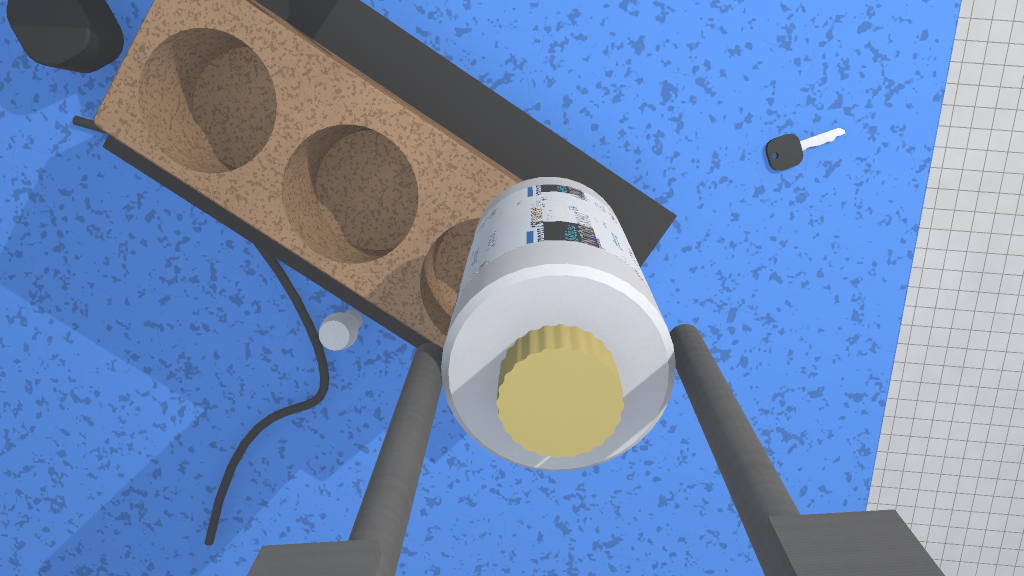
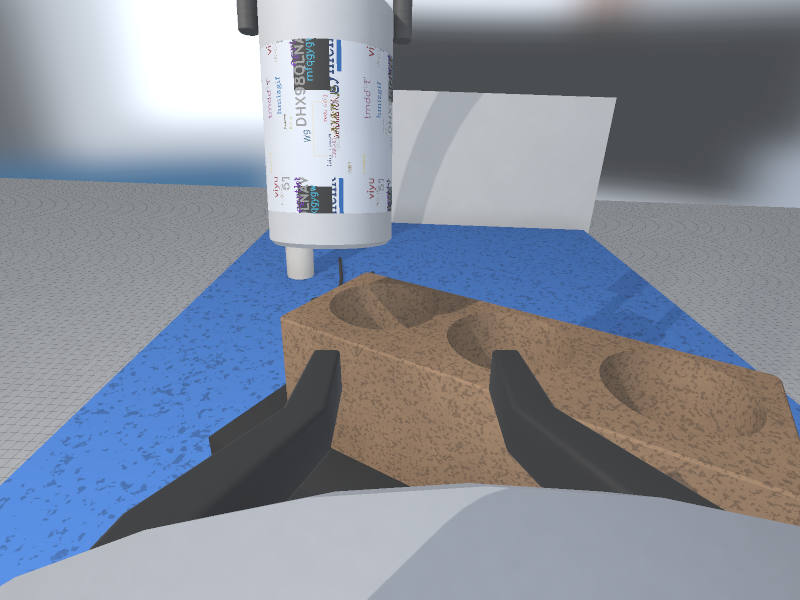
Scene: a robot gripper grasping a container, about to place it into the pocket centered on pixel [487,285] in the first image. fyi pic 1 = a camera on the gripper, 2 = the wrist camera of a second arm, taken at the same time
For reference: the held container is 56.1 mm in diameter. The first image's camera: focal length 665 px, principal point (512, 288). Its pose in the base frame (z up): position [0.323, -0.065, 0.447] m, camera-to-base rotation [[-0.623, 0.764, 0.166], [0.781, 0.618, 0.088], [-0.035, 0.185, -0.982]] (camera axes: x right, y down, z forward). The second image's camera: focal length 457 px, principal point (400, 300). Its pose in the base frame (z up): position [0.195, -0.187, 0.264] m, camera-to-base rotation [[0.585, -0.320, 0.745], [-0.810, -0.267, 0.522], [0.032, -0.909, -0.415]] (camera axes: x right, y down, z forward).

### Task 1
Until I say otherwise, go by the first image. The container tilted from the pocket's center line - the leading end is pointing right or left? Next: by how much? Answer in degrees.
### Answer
0.5 degrees left
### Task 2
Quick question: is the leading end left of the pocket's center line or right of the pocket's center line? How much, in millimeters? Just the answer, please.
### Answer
25.9 mm right
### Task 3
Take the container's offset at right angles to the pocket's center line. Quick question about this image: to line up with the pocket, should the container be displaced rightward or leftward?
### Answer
It should be displaced leftward.
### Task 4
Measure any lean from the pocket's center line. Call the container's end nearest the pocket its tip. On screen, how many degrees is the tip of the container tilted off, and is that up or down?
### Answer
10.6°, up
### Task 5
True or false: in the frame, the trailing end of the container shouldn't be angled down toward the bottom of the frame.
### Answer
True
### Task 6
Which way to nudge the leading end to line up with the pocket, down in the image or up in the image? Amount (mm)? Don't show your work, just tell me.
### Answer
21.4 mm down
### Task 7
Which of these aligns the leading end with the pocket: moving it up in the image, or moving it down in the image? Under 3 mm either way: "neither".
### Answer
down
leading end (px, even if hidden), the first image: (547, 249)
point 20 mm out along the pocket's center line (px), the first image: (483, 294)
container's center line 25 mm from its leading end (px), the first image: (549, 272)
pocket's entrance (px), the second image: (384, 304)
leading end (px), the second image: (331, 241)
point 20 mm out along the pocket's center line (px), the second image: (385, 270)
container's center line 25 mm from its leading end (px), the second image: (330, 187)
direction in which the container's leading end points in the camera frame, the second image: [-0.01, 0.97, 0.24]
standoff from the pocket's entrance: 42.2 mm
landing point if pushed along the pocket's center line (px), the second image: (334, 321)
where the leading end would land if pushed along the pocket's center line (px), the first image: (546, 237)
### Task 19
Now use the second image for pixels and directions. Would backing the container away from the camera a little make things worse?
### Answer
No
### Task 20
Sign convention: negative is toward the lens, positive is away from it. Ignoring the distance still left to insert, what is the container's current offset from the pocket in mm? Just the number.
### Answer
-20.6
